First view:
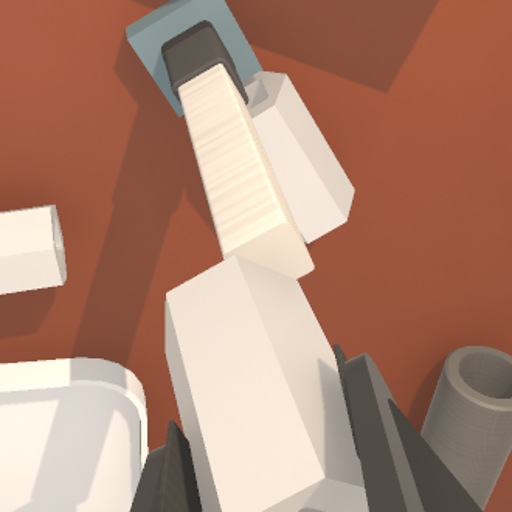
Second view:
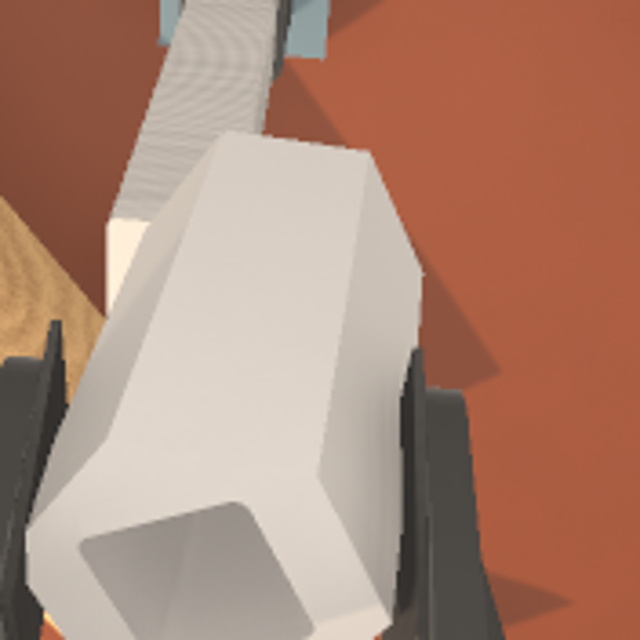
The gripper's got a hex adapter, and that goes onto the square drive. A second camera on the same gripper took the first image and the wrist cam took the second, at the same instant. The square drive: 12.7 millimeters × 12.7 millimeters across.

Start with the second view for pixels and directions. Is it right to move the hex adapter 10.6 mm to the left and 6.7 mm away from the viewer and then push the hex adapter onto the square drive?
Not yet. Swing the hex adapter's back end 4° to the right, pivoting on its leading end. Twist it 28° clockwise, as seen from its back end. Then make that move, and slide it straight on.

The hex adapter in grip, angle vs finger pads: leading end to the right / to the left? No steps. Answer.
right
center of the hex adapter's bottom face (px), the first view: (230, 315)
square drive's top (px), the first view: (269, 262)
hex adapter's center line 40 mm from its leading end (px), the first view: (295, 497)
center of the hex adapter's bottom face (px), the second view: (283, 248)
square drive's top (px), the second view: (169, 278)
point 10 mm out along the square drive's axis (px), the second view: (155, 333)
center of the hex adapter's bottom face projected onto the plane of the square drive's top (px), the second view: (284, 242)
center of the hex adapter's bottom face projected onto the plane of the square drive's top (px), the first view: (229, 311)

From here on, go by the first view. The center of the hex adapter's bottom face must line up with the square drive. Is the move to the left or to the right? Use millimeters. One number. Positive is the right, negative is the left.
9.4

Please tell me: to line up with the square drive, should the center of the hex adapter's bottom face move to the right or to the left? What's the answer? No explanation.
right
